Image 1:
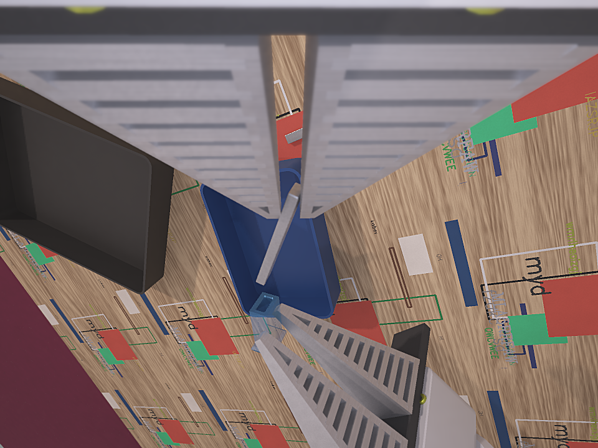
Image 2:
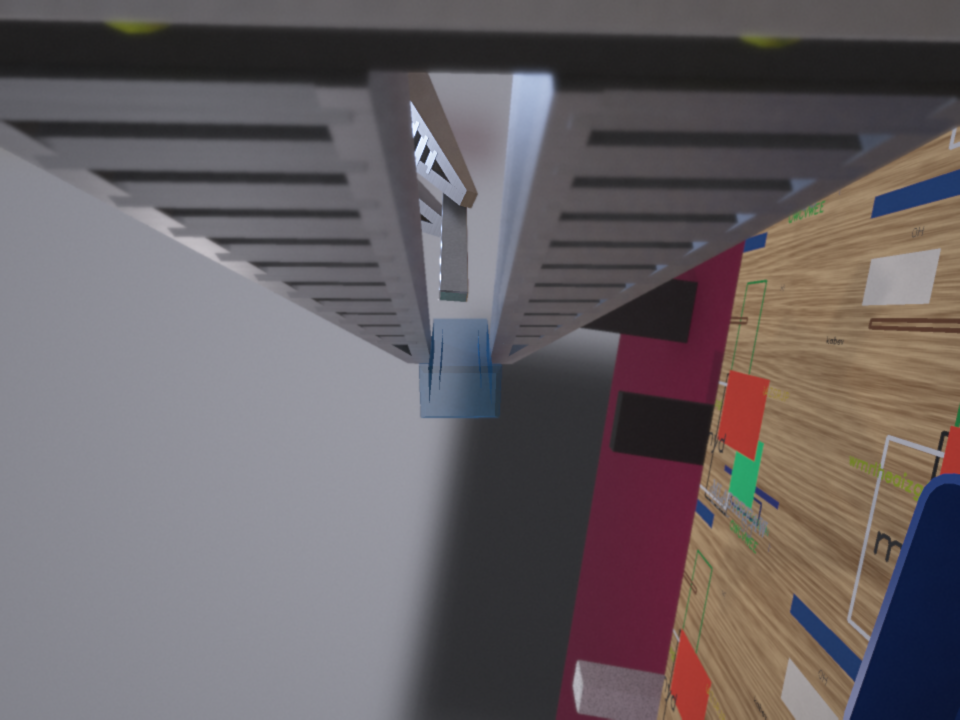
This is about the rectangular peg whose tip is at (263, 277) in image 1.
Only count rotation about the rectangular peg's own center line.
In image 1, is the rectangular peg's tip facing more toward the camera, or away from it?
Away
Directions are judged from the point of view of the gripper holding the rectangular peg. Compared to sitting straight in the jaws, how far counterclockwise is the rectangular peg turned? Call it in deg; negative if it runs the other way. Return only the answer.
-20
